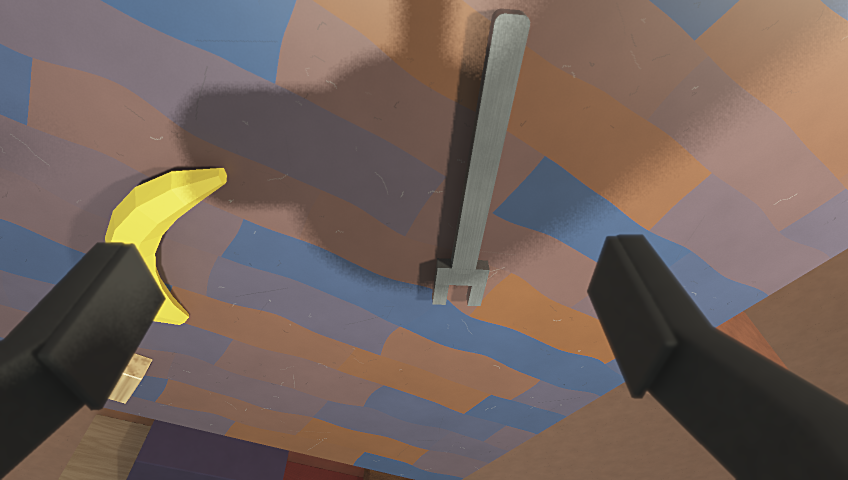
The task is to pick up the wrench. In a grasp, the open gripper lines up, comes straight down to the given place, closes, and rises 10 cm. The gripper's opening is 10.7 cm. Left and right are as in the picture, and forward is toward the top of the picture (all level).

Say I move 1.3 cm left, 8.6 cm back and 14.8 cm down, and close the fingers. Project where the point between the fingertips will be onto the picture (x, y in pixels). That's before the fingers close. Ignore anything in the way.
(380, 203)

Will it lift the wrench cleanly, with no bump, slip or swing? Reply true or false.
false

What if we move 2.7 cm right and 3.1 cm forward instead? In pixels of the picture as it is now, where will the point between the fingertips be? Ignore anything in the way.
(500, 151)

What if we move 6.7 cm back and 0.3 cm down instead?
(390, 399)

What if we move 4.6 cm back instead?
(386, 374)

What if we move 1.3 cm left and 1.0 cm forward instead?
(315, 236)

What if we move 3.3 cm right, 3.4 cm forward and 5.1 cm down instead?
(496, 53)

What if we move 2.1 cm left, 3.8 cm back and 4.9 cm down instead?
(336, 252)

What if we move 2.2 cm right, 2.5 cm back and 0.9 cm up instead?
(465, 358)
